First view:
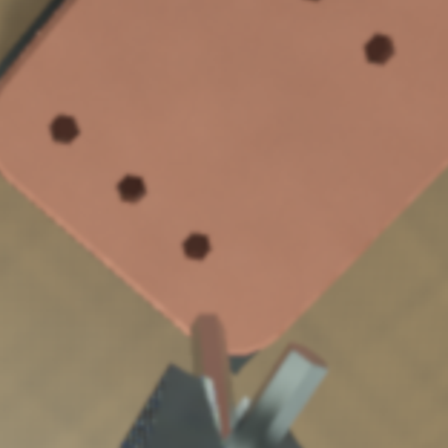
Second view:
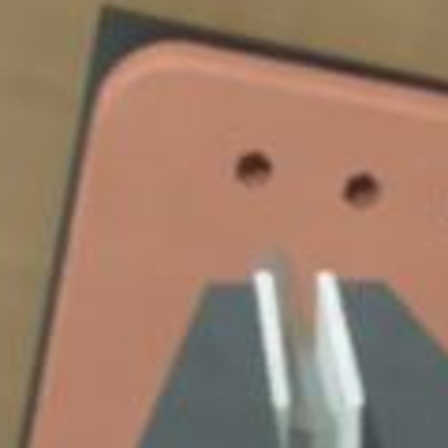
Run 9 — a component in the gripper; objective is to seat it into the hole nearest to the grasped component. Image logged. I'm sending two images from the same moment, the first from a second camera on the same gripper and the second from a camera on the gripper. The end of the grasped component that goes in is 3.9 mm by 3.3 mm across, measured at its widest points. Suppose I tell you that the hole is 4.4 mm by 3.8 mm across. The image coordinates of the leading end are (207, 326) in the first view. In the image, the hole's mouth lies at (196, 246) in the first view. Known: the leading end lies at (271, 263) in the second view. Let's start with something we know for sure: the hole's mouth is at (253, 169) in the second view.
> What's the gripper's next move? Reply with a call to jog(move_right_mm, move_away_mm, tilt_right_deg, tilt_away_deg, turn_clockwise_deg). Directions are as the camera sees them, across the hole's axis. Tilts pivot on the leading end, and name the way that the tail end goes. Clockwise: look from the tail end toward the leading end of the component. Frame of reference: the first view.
jog(0.9, -0.7, 2, -1, 12)
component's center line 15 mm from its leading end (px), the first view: (212, 378)
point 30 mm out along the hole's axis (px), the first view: (212, 315)
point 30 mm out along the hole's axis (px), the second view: (268, 270)
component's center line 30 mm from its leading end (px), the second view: (299, 398)
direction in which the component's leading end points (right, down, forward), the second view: [-0.01, -0.32, 0.95]
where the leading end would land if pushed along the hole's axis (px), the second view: (255, 159)
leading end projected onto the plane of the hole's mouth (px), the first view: (191, 253)
